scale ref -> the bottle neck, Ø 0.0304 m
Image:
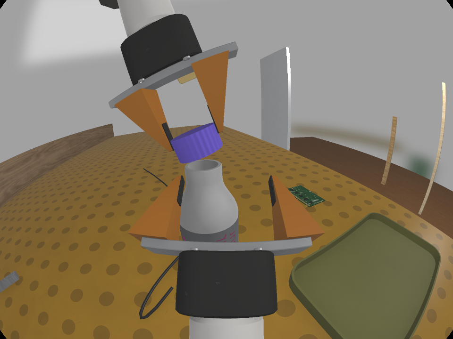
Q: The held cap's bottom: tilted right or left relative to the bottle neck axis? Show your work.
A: Bottom at x=201, y=152
10 mm back along its center line: x=195, y=140
If it were straight, that would be at x=200, y=139
The difference has a component of 4.1 px left
At about 1.35 px/mm, that's 4.1 / 1.35 = 3.0 mm
Its top leans asin(3.0 / 10) = 17° that way, so its bottom points right
So: Right
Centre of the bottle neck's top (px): x=202, y=164
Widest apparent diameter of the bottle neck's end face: 36 px
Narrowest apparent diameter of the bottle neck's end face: 11 px
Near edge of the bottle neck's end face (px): x=203, y=171
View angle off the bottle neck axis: 72°
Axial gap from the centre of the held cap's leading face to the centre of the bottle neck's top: 11.7 mm
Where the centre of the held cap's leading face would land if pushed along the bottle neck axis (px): x=202, y=167
